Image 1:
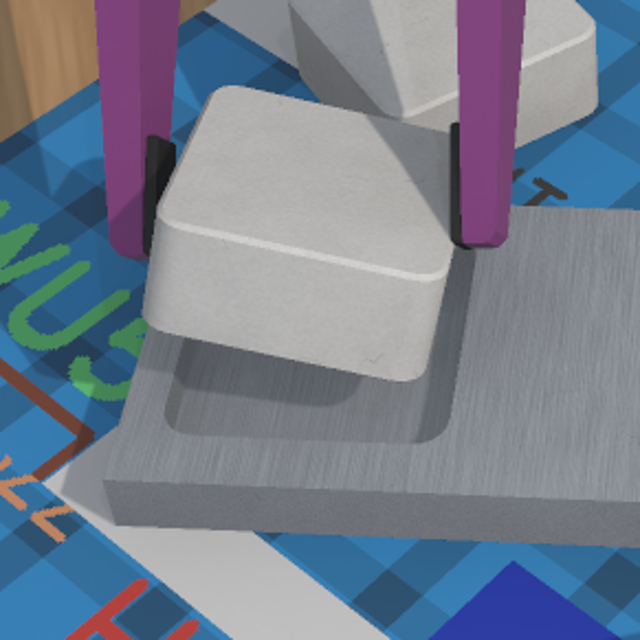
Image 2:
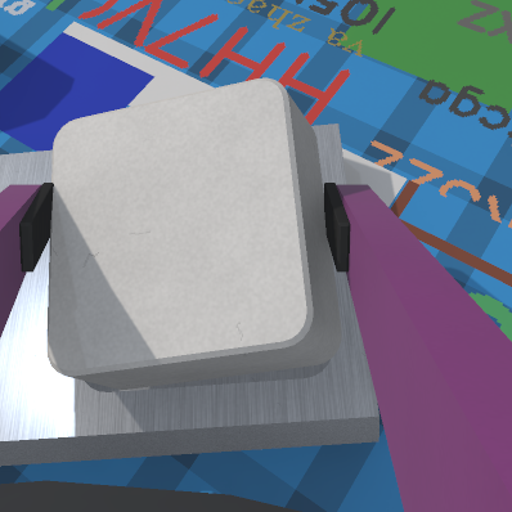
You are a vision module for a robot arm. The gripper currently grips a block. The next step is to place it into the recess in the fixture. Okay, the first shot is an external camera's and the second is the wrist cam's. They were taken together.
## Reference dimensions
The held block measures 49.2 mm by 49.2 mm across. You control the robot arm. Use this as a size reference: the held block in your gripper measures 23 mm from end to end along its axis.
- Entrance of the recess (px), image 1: (325, 329)
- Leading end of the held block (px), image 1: (304, 280)
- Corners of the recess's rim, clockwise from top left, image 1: (216, 224), (479, 234), (445, 445), (157, 433)
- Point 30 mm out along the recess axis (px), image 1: (306, 216)
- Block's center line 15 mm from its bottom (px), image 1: (317, 212)
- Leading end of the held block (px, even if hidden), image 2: (211, 250)
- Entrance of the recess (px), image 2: (204, 268)
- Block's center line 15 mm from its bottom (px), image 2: (184, 230)
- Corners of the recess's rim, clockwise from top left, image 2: (98, 180), (312, 161), (335, 376), (77, 394)
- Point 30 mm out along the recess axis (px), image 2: (182, 189)
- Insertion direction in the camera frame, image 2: [0.12, 0.68, 0.72]
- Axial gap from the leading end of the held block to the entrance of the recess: 0.011 m
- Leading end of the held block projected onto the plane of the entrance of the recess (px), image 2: (218, 276)
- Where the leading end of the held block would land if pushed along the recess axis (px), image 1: (311, 320)

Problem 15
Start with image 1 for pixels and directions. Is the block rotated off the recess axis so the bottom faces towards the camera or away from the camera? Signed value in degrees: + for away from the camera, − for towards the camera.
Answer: -10

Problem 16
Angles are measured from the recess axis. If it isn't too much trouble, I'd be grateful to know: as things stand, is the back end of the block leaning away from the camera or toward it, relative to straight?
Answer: Away

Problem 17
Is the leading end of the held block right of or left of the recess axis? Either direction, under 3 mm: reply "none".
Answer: none

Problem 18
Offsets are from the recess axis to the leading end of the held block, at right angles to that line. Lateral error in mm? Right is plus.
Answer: -2 mm

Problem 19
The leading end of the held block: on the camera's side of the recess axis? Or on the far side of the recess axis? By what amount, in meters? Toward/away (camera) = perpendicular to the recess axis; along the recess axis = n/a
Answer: Far side, 0.003 m

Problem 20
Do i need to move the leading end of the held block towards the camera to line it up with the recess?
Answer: Yes

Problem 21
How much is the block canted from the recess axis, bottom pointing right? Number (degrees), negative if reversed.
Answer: -17

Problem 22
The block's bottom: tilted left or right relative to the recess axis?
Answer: Left

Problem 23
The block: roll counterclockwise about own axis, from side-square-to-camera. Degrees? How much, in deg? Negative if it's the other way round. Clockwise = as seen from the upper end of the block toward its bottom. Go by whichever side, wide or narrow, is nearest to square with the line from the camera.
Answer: -4

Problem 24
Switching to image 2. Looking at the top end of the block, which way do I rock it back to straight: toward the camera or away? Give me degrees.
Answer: Away from the camera, 11°
